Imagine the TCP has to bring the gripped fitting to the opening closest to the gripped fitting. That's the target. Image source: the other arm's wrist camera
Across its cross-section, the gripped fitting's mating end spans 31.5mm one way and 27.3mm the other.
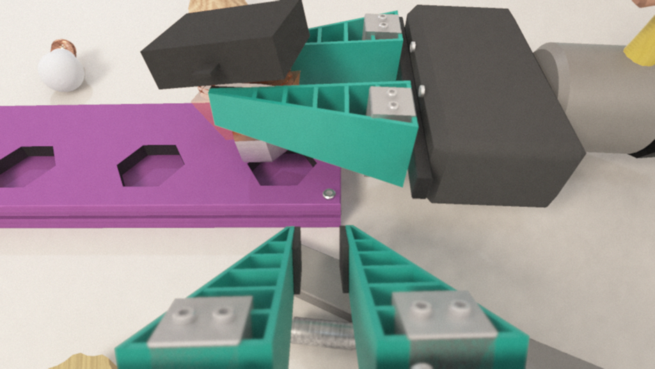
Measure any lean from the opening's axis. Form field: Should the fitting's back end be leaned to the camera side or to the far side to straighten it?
The back end should be leaned 8° to the camera side.

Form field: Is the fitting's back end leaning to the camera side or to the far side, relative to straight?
The back end leans 8° to the far side.

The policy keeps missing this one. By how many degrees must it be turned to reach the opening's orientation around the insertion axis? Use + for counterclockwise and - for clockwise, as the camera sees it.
10°

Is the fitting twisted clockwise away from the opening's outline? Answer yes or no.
Yes

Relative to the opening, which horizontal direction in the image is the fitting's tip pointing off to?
Right

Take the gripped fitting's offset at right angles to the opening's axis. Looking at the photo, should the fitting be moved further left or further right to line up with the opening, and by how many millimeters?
Further right, 6.3 mm

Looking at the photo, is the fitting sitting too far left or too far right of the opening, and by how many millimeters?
Too far left, 6.3 mm

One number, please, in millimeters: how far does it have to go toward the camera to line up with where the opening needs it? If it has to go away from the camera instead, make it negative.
+6.0 mm

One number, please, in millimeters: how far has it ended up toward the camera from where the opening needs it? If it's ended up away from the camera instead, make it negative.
-6.0 mm

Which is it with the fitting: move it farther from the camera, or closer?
Move it closer to the camera, 6.0 mm.
